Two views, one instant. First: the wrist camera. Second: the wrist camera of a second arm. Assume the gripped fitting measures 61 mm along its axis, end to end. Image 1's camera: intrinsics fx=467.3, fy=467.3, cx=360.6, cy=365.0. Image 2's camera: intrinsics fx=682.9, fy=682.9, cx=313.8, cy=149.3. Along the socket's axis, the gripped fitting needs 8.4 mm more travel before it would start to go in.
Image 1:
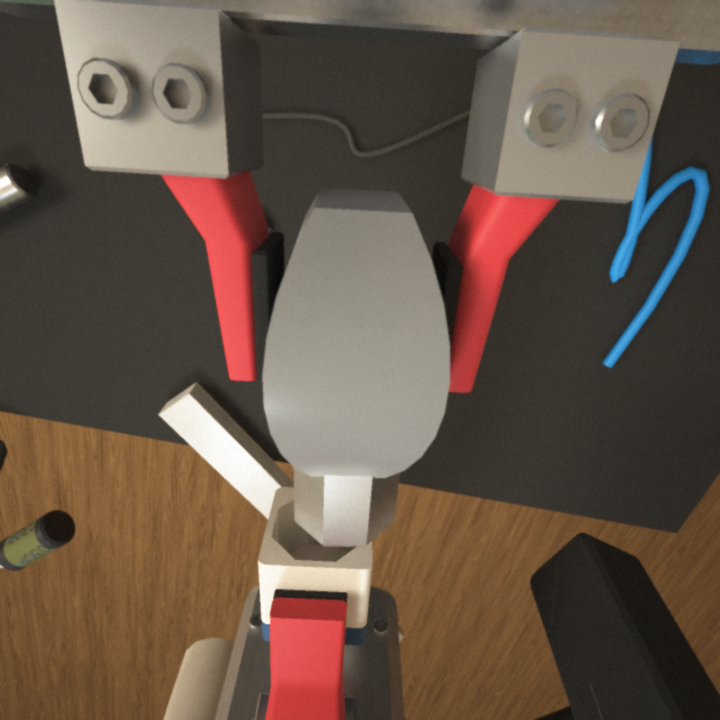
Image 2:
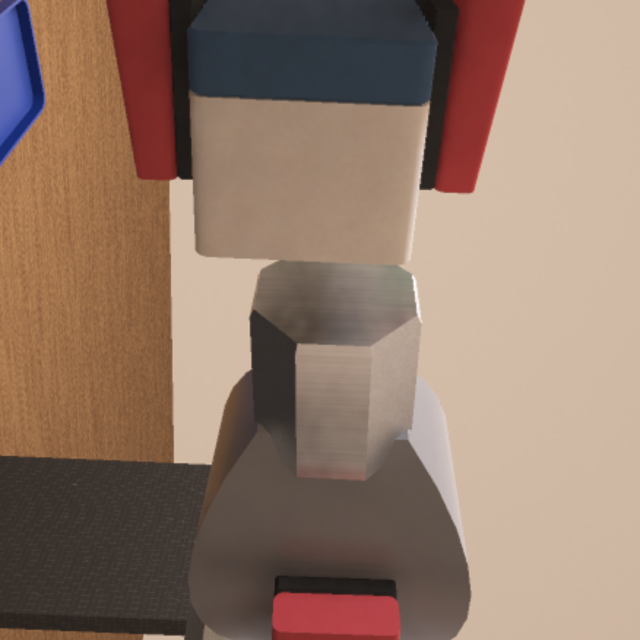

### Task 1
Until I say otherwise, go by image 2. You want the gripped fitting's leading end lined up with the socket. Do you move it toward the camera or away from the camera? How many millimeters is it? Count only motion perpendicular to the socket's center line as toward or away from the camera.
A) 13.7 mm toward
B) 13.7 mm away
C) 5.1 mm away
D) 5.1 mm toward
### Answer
C
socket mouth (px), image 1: (319, 524)
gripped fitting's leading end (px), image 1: (344, 509)
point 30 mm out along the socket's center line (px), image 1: (322, 407)
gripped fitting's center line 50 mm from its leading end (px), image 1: (357, 270)
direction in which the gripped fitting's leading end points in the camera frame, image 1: [-0.06, 0.88, 0.47]
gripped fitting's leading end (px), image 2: (336, 290)
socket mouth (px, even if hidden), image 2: (305, 205)
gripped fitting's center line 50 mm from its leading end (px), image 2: (329, 562)
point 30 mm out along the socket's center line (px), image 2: (296, 393)
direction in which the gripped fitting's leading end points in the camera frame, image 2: [0.00, -0.90, -0.43]
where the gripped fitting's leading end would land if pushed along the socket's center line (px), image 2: (340, 230)
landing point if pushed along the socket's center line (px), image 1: (342, 539)

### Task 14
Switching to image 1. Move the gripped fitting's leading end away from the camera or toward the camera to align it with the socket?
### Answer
away

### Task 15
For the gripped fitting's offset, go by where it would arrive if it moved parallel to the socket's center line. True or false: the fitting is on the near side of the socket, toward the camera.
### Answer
True

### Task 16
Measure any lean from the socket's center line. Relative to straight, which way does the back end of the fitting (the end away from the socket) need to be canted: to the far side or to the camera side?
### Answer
Far side

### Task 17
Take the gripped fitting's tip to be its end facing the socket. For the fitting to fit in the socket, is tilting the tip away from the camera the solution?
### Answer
No
